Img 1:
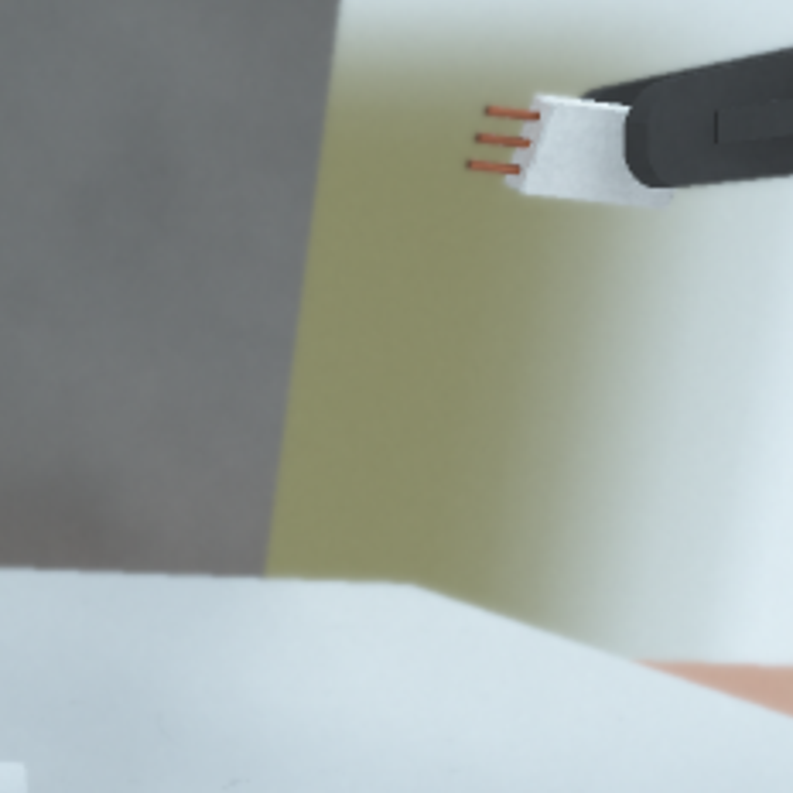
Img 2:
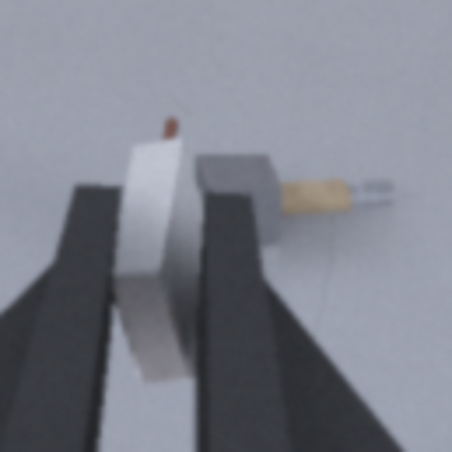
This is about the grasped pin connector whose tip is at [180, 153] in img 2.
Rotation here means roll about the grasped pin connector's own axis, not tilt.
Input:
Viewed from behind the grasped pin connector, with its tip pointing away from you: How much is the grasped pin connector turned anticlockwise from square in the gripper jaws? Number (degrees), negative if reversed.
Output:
+17.7
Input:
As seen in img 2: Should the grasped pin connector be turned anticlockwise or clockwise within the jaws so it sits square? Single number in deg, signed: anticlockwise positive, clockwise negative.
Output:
-17.7
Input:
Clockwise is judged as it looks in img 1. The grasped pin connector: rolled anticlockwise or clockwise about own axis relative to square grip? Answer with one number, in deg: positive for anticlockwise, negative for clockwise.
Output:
-17.7
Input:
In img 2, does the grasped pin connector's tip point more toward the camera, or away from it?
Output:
Away
